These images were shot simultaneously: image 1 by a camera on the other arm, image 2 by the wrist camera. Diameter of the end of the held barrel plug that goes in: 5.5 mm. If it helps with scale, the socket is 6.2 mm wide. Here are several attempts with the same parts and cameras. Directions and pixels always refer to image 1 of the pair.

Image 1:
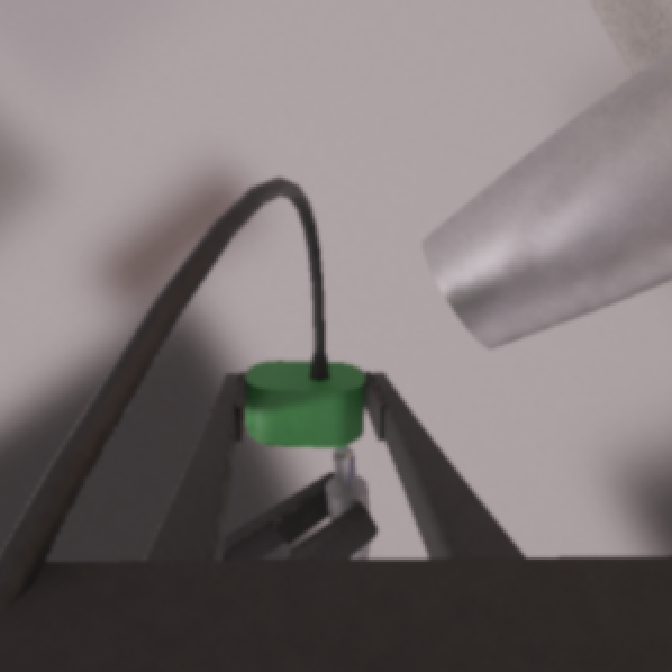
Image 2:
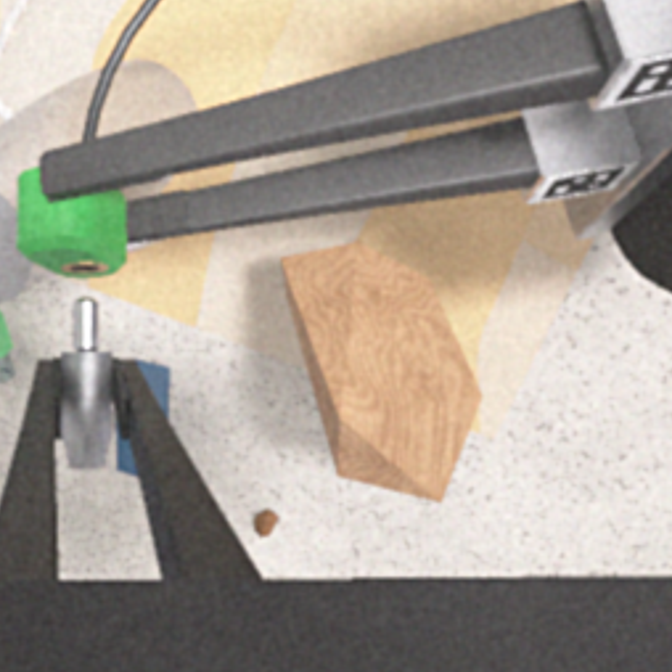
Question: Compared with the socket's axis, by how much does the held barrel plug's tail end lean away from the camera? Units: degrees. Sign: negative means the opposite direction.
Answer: 3

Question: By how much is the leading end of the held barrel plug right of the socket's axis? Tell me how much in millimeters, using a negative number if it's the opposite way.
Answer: 6

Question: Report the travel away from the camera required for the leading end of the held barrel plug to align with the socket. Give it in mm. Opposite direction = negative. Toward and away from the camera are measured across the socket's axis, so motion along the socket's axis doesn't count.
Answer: -2

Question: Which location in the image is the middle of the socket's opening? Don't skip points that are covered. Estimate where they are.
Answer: [319, 436]

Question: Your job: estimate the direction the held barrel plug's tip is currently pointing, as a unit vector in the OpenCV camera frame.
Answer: [-0.12, -0.94, -0.32]

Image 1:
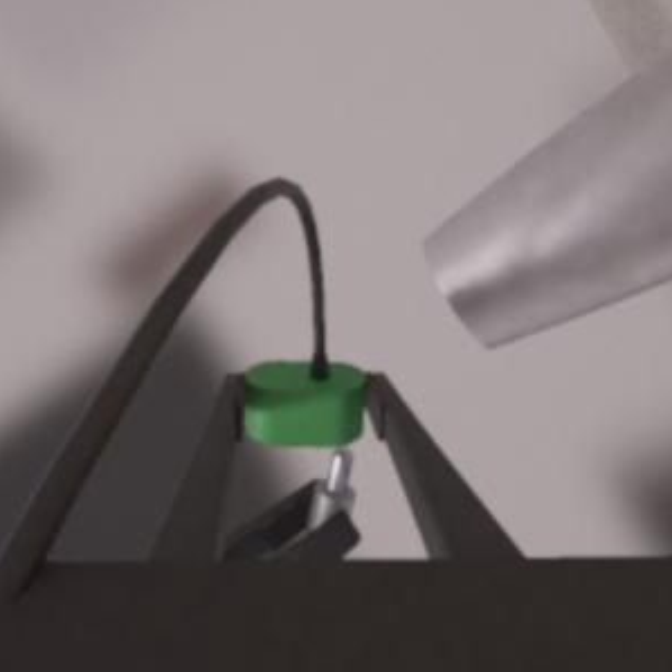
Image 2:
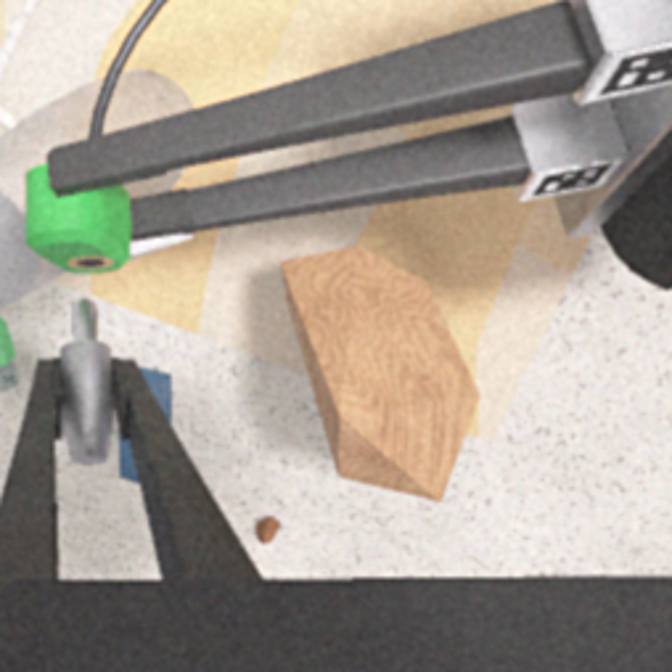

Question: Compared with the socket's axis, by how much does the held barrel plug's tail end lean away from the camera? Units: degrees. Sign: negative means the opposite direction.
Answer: -5

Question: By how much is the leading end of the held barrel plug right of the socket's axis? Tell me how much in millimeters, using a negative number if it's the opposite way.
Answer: 6

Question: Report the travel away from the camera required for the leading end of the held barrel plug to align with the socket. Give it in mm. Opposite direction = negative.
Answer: -4

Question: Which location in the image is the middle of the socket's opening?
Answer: [319, 436]

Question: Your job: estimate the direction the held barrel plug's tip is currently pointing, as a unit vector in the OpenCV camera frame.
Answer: [0.18, -0.96, -0.20]

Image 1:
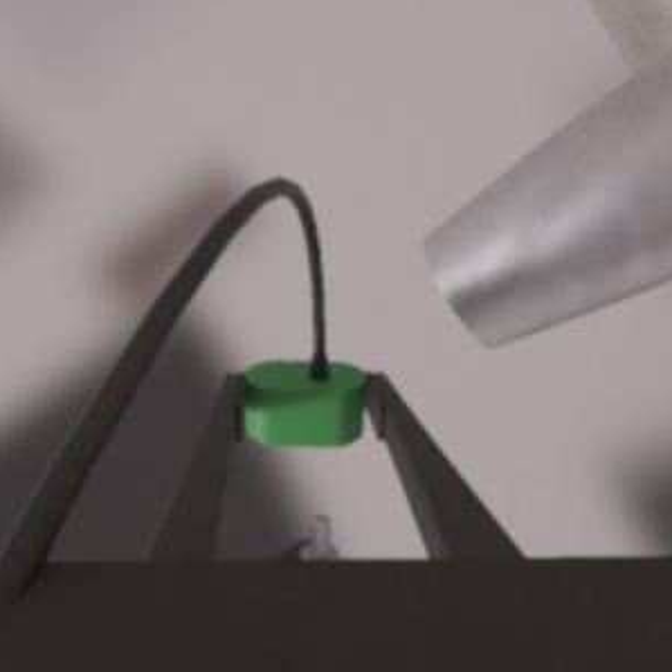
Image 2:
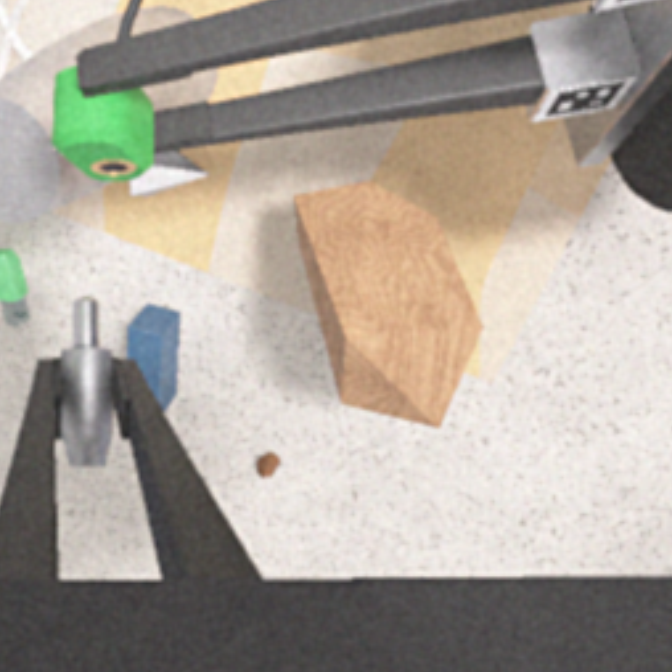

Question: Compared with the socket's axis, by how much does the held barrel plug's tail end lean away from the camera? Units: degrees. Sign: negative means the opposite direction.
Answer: -2

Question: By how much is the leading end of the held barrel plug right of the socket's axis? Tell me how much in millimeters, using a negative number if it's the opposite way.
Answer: 1

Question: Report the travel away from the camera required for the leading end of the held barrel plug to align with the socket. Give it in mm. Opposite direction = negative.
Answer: -6

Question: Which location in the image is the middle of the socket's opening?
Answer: [319, 436]

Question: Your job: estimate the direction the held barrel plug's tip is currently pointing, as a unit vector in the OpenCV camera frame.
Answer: [0.00, -0.97, -0.25]

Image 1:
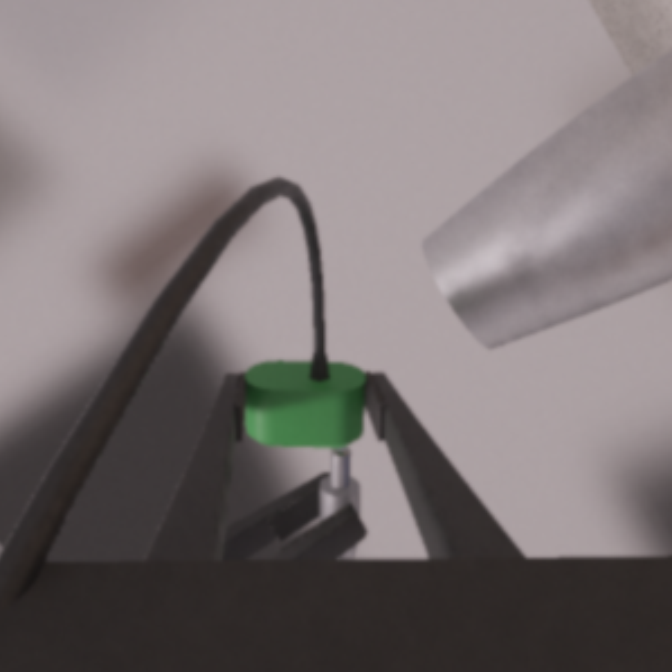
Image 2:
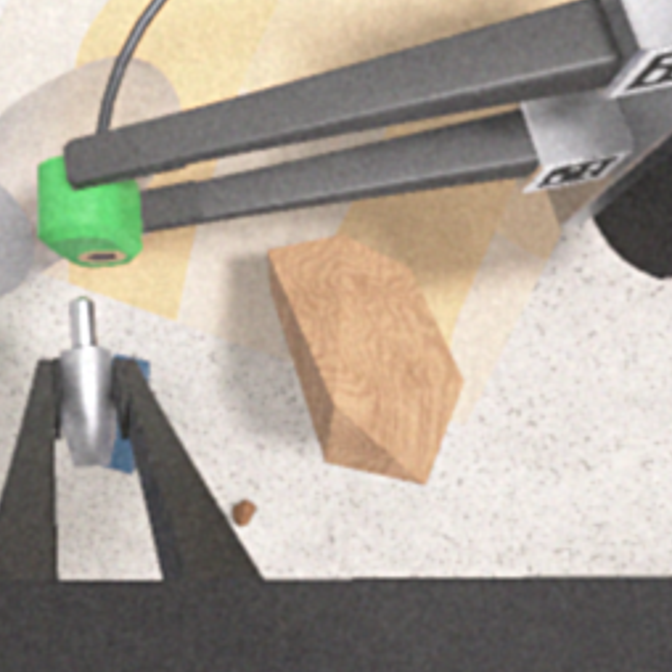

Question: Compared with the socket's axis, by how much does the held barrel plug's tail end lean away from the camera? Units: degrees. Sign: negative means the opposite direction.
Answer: -2

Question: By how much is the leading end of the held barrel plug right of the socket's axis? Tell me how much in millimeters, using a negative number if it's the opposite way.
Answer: 5

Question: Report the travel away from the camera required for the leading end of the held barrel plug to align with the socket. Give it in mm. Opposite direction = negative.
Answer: -7

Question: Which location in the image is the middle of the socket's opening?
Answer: [319, 436]

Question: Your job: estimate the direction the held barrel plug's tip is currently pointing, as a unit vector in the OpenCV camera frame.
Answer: [-0.02, -0.97, -0.26]

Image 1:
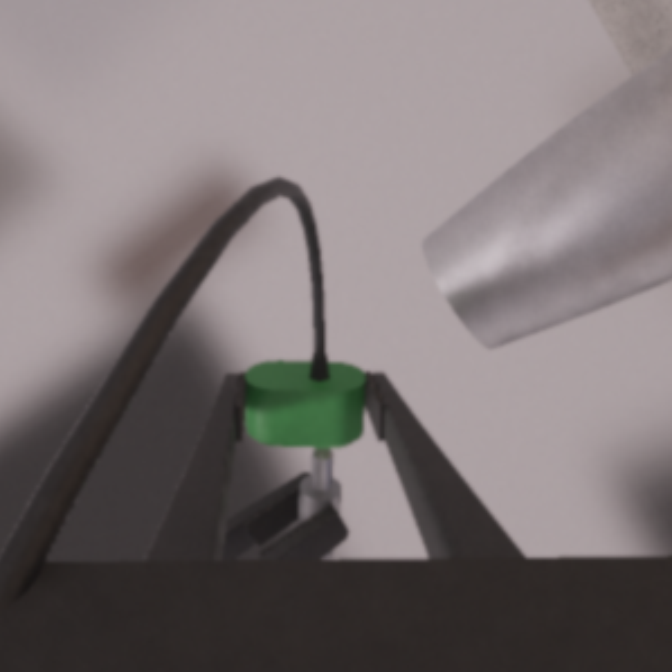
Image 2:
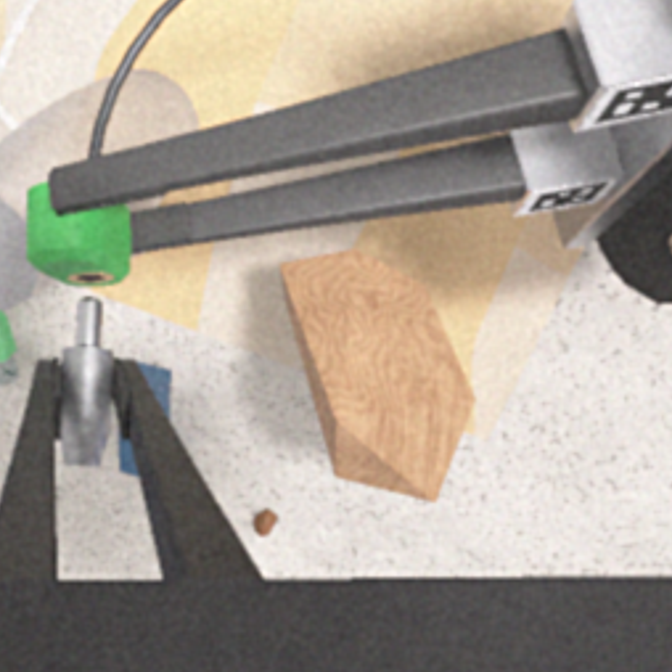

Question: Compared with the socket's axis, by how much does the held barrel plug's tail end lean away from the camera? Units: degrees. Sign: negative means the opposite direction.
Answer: 3

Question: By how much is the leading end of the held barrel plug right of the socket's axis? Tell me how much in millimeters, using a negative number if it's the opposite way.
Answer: 1

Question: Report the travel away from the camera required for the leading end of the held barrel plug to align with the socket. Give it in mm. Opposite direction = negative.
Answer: -1

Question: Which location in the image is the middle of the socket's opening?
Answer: [319, 436]

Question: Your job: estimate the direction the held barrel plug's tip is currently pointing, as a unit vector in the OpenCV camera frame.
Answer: [0.03, -0.94, -0.34]

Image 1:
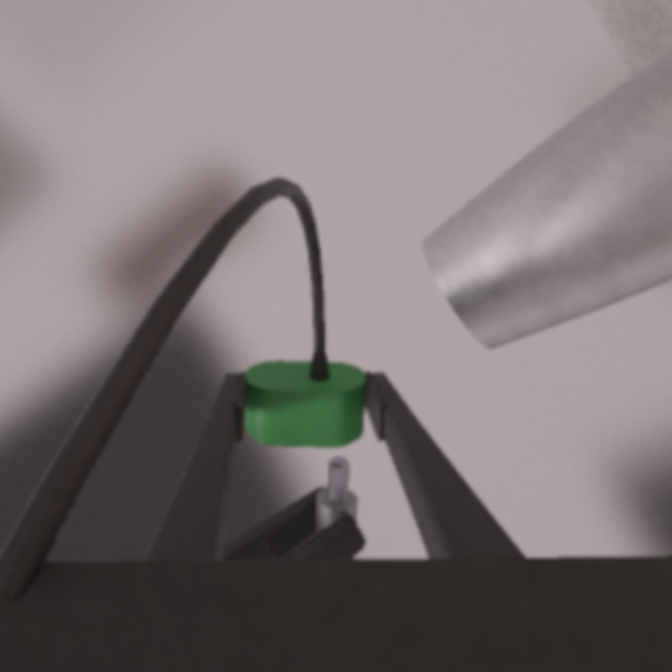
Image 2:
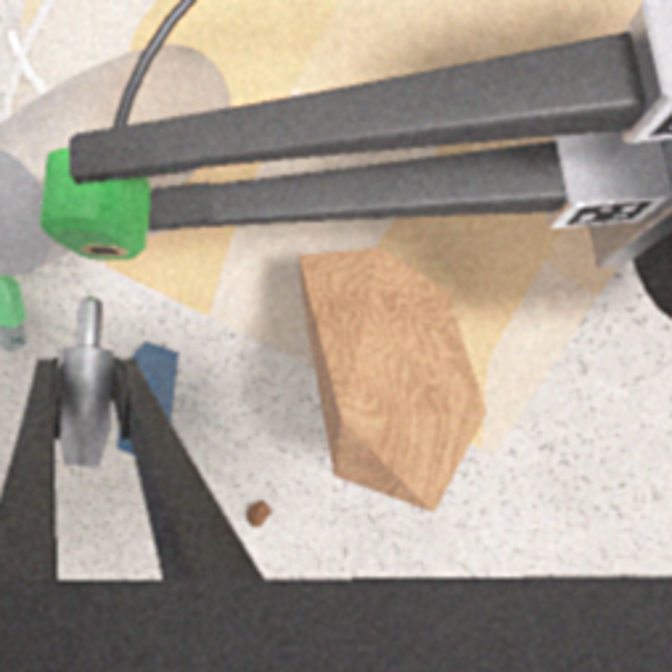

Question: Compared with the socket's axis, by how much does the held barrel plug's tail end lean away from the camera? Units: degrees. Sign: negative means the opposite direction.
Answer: -2

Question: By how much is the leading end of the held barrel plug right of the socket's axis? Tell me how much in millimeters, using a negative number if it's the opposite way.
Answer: 5

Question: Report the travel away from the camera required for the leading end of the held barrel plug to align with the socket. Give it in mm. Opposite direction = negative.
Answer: -4

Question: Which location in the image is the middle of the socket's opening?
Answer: [319, 436]

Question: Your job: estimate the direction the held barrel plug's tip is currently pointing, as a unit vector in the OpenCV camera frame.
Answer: [0.02, -0.97, -0.25]
